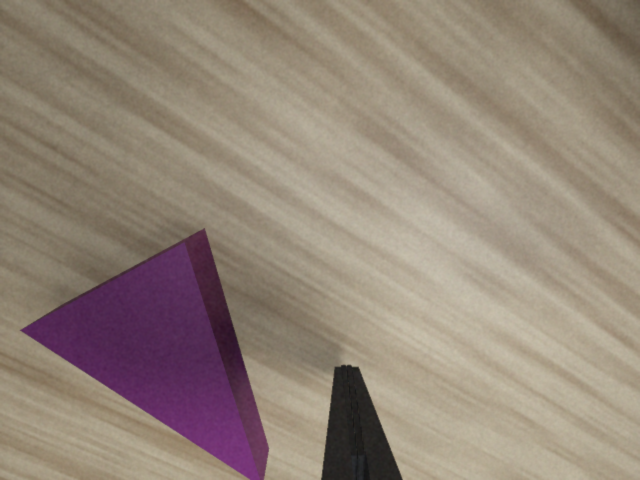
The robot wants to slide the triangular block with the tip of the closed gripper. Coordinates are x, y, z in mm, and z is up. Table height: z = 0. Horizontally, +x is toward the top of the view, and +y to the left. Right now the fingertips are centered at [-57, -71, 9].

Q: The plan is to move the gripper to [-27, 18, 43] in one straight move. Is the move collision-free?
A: Yes

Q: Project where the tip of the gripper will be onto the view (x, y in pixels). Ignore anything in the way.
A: [15, 385]

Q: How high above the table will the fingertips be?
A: 43 mm

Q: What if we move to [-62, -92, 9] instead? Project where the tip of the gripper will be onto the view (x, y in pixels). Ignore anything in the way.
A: [396, 391]

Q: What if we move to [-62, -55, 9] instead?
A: [306, 391]
